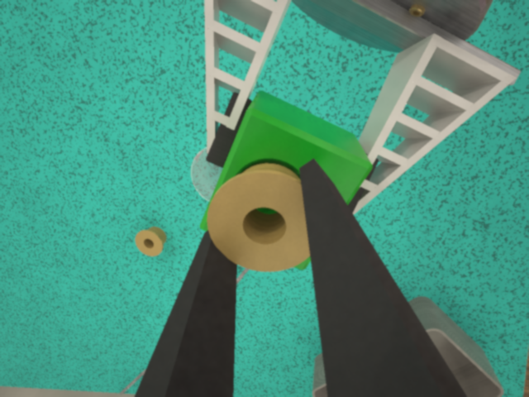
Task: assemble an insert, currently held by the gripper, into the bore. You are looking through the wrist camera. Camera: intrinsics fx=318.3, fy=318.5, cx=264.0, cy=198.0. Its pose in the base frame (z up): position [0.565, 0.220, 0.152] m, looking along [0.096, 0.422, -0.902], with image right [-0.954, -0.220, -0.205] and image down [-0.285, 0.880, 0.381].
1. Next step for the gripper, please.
It's lined up and straight, so guide it straight in.
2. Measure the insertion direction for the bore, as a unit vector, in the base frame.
[0.14, -0.05, -0.99]
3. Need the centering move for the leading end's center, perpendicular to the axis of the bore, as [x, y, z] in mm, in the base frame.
[0.0, 0.0, 0.0]
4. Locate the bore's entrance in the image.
x=269, y=195
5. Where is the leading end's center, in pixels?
x=268, y=197
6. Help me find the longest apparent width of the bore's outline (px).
73
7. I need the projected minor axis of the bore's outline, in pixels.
64
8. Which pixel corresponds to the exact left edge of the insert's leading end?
x=232, y=192
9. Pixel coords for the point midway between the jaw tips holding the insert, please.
x=265, y=207
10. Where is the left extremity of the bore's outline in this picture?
x=233, y=189
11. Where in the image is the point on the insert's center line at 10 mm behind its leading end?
x=266, y=212
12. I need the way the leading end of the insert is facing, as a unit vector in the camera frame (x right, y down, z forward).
[0.08, -0.46, 0.88]
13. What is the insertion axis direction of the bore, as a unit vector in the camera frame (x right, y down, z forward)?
[0.08, -0.46, 0.88]
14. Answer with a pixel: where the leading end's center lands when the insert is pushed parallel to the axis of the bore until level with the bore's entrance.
x=269, y=195
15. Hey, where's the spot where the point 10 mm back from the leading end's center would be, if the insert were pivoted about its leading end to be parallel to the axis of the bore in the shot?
x=266, y=212
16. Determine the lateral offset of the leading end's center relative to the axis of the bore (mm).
0
